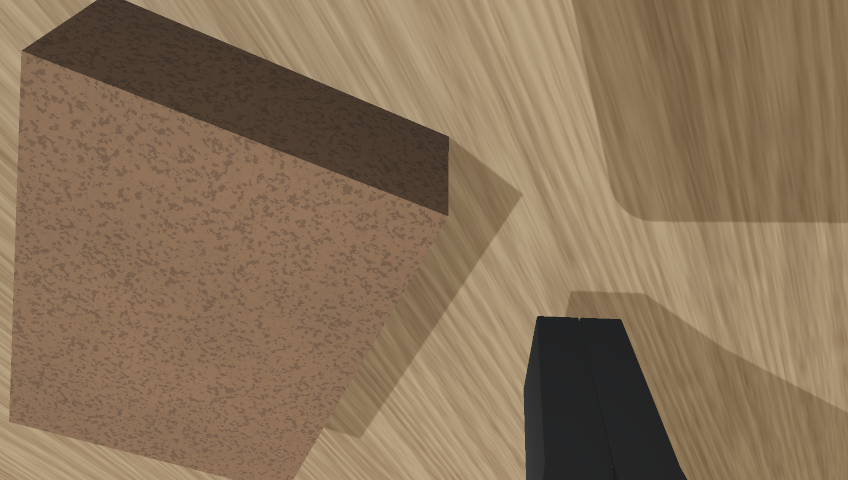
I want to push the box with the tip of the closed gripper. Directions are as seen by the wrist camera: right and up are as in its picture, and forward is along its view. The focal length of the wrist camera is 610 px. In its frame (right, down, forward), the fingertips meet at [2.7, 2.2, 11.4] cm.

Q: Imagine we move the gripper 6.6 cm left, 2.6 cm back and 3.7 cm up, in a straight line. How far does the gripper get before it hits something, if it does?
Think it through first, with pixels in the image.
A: Path of the gripper's tip: [569, 356] to [154, 135]
Height above the table: 1.6 cm to 1.6 cm
After 2.7 cm, a finger hits the box at [407, 279].
Answer: About 2.7 cm
